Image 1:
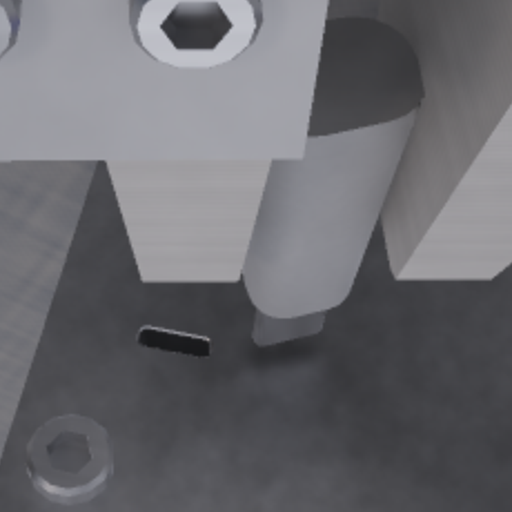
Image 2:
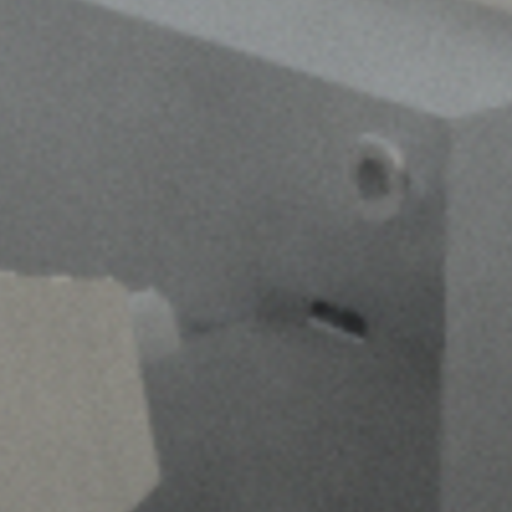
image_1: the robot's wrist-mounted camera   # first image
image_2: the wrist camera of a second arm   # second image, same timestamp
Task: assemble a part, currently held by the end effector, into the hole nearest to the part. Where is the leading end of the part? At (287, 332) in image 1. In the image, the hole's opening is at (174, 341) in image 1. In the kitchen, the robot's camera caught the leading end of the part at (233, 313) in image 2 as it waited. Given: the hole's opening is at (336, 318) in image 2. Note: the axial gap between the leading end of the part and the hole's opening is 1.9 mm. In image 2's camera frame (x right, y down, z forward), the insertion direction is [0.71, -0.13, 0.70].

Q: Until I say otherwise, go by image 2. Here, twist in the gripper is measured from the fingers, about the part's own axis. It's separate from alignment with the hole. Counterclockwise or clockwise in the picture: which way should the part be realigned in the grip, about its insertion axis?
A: clockwise
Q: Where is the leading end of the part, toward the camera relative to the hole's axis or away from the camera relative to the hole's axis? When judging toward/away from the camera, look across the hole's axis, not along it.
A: Away
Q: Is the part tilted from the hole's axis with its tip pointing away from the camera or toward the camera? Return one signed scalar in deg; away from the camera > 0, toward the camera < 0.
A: 2
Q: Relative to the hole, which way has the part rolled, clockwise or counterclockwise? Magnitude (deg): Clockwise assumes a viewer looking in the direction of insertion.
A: 27° counterclockwise
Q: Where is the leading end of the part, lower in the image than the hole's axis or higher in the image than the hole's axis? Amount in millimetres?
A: 3 mm higher
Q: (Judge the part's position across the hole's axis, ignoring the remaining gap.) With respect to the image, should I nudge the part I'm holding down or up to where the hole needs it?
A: down
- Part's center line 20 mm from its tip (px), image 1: (311, 194)
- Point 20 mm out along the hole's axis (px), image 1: (179, 194)
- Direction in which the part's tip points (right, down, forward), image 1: [0.02, 0.58, 0.81]
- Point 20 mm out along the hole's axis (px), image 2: (127, 389)
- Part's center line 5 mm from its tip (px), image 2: (183, 326)
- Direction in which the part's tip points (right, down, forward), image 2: [0.70, -0.07, 0.71]
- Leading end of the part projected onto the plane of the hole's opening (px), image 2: (252, 307)
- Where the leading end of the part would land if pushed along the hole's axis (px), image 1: (285, 345)
